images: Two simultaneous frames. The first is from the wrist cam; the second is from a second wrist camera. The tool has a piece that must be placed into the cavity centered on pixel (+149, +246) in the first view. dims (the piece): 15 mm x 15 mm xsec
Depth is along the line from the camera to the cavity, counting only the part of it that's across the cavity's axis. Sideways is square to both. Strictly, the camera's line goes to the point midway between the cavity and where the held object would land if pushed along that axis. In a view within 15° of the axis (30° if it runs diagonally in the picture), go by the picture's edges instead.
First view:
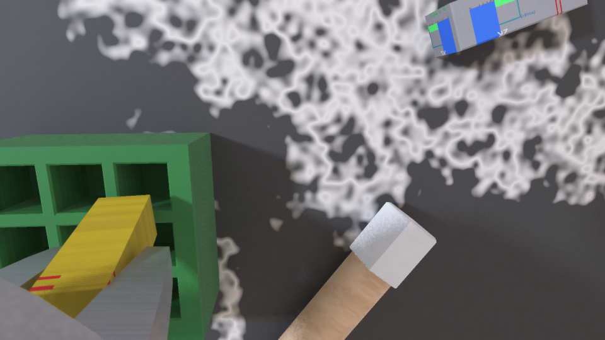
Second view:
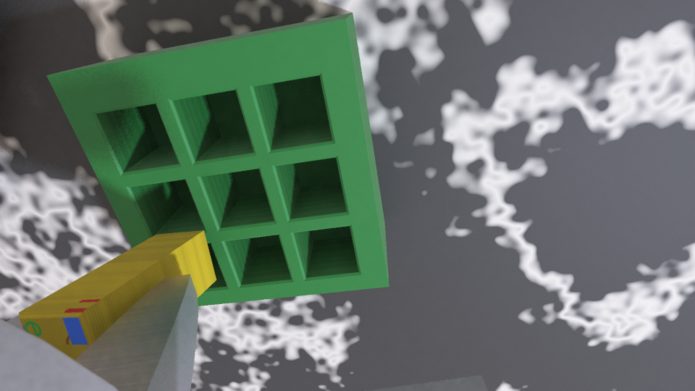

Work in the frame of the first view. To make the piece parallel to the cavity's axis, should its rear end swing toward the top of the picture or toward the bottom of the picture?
up
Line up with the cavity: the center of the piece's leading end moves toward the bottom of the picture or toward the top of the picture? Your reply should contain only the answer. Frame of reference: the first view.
down
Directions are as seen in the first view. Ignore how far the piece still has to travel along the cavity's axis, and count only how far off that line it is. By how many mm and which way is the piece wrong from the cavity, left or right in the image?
3.5 mm left
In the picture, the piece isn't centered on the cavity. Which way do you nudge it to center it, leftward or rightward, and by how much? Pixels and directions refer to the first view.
Rightward, 3.5 mm
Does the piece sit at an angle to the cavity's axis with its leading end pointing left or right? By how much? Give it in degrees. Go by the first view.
6.3 degrees left
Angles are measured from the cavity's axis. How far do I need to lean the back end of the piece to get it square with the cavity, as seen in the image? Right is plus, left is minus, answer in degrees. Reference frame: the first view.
-6.3°
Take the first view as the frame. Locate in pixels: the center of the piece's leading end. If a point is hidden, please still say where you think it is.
[129, 215]
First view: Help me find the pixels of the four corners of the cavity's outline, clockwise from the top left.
[122, 224], [171, 223], [175, 266], [128, 268]
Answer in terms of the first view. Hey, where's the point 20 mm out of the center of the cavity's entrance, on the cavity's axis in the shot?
[124, 276]
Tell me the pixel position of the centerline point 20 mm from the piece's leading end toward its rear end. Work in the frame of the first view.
[109, 254]
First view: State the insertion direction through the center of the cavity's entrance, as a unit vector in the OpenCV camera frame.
[-0.07, -0.21, 0.97]
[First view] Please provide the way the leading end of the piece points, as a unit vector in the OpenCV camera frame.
[-0.18, -0.40, 0.90]
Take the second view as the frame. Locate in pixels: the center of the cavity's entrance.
[167, 210]
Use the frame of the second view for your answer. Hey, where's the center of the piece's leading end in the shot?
[188, 255]
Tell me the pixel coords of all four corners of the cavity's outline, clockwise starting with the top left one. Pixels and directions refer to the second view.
[128, 188], [184, 180], [204, 231], [151, 237]
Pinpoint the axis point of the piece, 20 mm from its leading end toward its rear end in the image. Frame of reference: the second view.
[139, 291]
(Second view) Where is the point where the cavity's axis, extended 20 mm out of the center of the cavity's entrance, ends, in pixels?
[128, 251]
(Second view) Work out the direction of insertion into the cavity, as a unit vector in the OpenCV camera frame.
[0.05, -0.45, 0.89]
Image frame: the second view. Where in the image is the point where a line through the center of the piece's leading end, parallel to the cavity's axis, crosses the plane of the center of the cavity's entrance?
[194, 246]
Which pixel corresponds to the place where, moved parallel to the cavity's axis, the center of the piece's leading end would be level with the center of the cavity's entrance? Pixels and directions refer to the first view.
[135, 210]
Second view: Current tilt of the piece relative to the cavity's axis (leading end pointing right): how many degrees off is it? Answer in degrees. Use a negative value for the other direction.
13.1
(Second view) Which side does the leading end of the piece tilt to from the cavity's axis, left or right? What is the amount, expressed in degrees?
13.1 degrees right
